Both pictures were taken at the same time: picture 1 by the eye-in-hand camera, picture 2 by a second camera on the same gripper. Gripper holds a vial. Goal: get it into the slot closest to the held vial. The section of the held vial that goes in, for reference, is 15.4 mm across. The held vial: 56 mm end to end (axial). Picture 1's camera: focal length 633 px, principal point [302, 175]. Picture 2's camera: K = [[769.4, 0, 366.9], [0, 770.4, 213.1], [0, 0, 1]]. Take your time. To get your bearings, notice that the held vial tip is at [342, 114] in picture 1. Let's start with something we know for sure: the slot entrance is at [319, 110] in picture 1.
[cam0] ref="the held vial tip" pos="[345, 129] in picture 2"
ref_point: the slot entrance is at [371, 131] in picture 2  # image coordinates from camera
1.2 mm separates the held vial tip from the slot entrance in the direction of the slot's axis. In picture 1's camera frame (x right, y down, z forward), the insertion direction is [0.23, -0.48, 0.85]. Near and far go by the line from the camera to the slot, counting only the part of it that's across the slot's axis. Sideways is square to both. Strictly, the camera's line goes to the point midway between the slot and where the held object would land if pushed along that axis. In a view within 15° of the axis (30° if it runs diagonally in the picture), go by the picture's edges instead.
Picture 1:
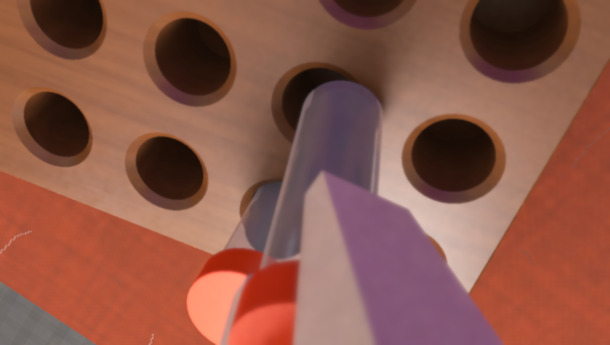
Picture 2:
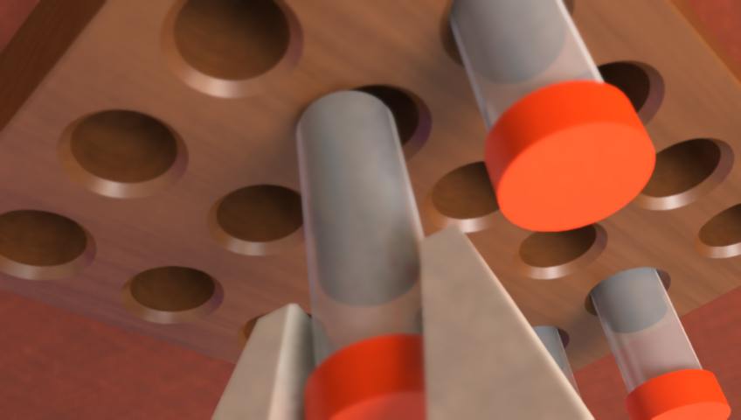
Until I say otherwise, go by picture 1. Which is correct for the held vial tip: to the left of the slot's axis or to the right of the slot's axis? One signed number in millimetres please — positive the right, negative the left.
4.3
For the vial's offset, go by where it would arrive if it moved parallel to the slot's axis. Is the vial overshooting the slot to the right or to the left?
right
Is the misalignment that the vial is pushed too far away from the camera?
No
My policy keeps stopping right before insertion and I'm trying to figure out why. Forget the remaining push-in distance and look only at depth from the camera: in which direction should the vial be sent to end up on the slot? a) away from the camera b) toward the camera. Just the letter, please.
a
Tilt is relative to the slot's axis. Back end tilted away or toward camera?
away
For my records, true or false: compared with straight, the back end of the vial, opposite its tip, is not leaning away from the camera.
False
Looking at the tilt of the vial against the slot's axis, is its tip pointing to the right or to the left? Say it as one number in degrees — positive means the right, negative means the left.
-7.7
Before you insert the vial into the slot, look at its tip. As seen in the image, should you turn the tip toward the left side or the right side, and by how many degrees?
The right side, 7.7 degrees
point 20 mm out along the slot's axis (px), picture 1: [294, 157]
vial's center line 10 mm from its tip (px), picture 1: [337, 143]
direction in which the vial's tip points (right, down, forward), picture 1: [0.14, -0.60, 0.79]
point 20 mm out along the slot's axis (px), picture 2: [392, 228]
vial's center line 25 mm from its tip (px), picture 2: [364, 238]
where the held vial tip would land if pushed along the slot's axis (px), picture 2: [344, 124]
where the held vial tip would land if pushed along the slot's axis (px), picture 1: [343, 111]
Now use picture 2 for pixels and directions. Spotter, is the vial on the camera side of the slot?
Yes
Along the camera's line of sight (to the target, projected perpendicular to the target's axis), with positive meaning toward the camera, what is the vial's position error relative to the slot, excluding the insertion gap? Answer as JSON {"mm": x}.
{"mm": 2.6}
